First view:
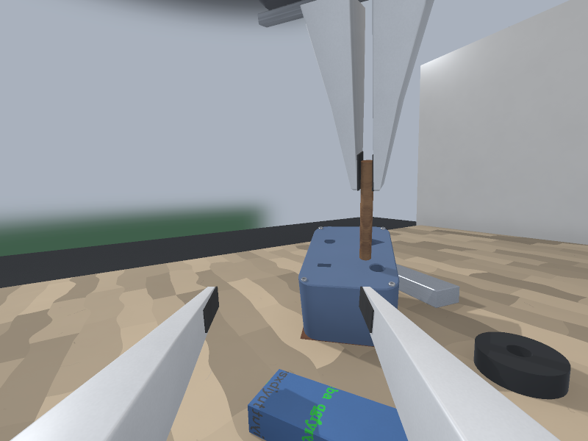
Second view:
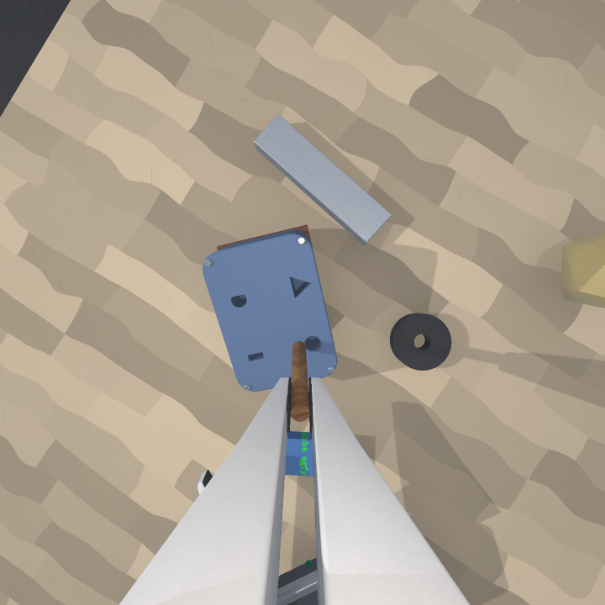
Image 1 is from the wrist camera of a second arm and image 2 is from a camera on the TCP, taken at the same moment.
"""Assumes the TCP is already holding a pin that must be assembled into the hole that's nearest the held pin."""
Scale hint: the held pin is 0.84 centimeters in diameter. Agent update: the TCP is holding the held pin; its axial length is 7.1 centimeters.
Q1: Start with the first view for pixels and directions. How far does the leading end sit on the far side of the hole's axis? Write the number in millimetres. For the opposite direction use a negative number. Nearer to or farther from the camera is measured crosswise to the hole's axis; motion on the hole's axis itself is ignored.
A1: +2
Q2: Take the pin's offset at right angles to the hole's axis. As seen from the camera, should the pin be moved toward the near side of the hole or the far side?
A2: near
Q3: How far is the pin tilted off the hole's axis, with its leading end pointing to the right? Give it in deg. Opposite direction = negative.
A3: -1
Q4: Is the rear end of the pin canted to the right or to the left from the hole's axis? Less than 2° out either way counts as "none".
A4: none
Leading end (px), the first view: [365, 257]
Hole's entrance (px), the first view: [377, 267]
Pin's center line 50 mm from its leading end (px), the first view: [366, 192]
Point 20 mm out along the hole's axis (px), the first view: [378, 243]
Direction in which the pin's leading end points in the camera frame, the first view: [0.08, 0.92, 0.39]
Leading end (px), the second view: [299, 347]
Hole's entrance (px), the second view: [312, 344]
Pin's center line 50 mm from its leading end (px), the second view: [299, 387]
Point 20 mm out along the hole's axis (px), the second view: [313, 357]
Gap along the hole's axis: 6 mm
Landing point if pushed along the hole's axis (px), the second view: [299, 343]
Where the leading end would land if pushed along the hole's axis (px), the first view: [365, 264]
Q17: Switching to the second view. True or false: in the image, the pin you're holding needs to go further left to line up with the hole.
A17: False
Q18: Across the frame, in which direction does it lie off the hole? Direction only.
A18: left
